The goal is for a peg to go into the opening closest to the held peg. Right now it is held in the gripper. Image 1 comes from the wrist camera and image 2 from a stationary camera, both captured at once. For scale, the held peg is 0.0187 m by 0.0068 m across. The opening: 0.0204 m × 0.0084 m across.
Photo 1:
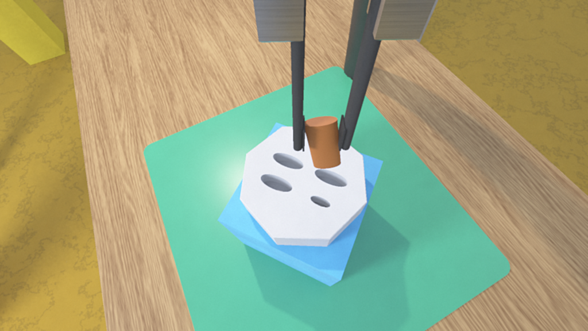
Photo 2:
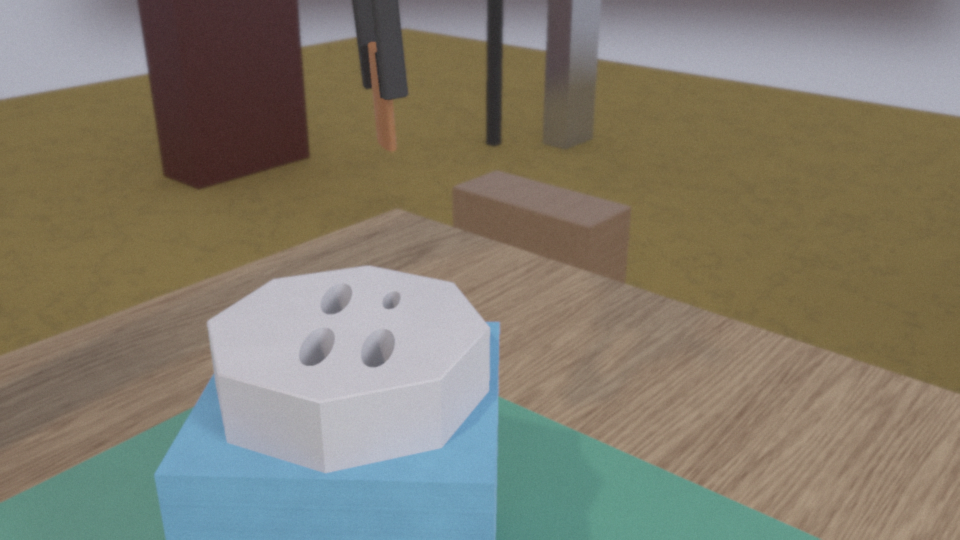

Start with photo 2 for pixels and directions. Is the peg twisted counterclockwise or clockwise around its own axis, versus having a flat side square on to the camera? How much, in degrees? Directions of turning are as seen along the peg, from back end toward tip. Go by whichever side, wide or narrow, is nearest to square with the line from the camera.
Counterclockwise, 17 degrees

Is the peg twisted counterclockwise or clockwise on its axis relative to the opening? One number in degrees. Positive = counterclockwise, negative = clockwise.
26

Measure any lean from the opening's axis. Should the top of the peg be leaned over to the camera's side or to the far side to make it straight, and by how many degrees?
To the far side, 10 degrees.

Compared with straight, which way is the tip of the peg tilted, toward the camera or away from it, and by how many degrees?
Away from the camera, 10°
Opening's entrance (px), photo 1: [320, 201]
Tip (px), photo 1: [327, 164]
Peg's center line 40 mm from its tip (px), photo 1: [320, 126]
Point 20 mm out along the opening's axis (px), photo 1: [321, 193]
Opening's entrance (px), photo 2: [391, 299]
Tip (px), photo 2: [386, 142]
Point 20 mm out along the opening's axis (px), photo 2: [390, 262]
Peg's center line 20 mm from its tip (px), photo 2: [383, 101]
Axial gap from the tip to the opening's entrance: 78.7 mm
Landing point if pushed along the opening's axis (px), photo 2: [392, 298]
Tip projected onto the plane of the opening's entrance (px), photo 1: [321, 202]

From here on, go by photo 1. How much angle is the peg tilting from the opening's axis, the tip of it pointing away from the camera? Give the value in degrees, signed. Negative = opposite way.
-4

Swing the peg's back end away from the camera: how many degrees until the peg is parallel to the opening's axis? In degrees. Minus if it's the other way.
-4
